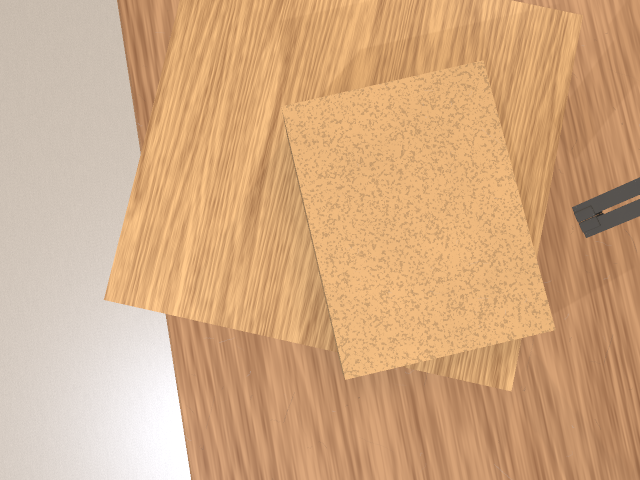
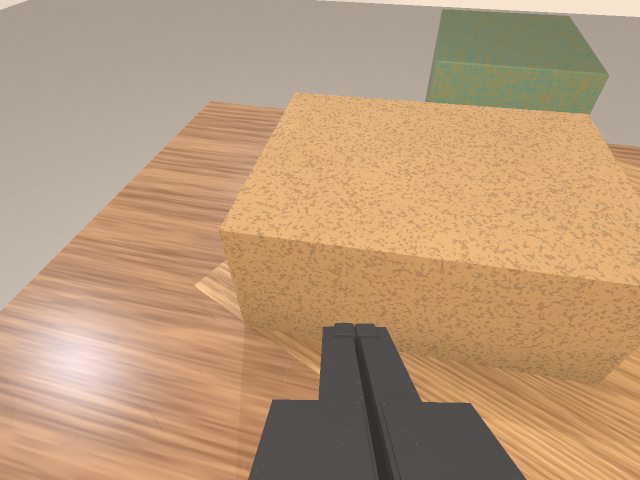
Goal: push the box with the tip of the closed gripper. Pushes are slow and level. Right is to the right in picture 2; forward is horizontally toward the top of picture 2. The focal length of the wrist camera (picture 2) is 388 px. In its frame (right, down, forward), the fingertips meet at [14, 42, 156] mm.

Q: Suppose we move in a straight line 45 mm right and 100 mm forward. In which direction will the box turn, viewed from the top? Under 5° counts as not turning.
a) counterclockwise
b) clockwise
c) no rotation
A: c

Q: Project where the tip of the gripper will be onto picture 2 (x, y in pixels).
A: [421, 191]

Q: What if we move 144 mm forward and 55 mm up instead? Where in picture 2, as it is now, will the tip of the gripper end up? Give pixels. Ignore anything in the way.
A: [342, 66]

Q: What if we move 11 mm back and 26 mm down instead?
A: [352, 400]

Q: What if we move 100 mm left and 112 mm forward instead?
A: [178, 181]

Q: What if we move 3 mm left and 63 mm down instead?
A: [343, 408]

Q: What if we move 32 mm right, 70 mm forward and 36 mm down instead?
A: [398, 270]

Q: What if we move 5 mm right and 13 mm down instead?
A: [364, 360]

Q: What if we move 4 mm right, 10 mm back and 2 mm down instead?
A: [365, 371]

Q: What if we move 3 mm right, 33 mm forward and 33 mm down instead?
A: [352, 321]
